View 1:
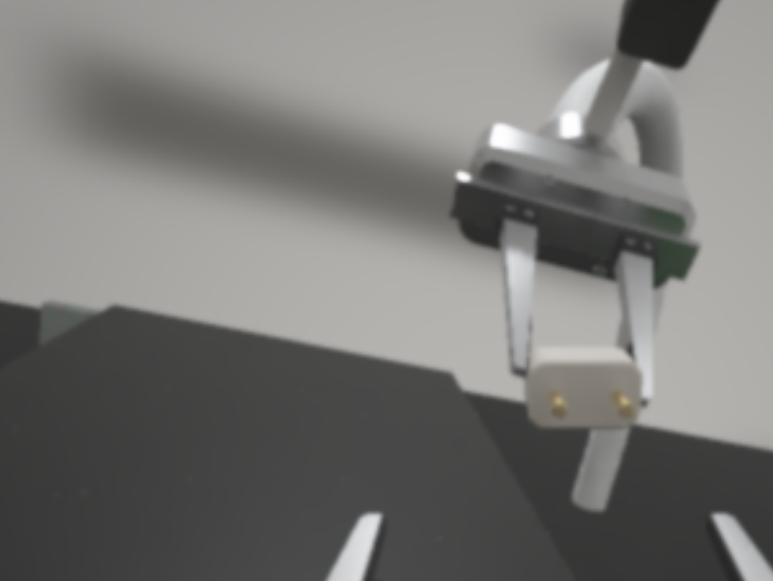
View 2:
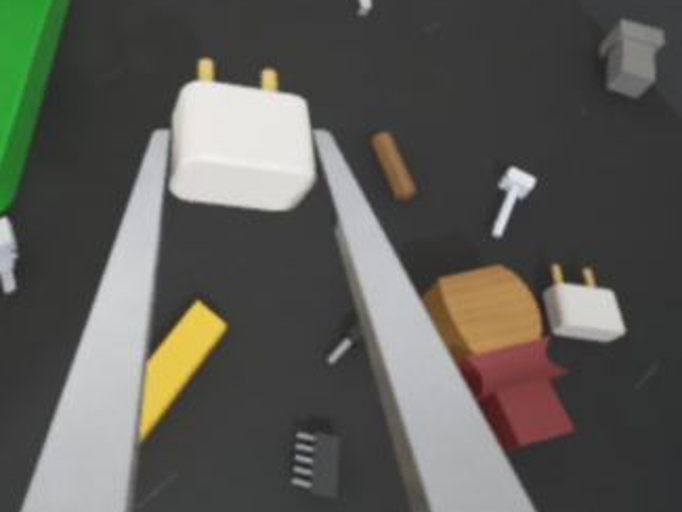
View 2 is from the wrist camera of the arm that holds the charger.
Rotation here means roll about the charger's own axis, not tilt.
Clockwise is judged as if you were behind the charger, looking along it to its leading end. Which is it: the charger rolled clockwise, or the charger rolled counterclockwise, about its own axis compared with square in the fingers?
Clockwise
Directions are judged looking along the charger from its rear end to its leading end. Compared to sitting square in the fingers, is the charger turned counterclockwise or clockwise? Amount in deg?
Clockwise, 14°
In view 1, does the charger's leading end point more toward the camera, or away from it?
Toward
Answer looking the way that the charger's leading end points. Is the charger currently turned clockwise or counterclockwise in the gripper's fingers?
Clockwise
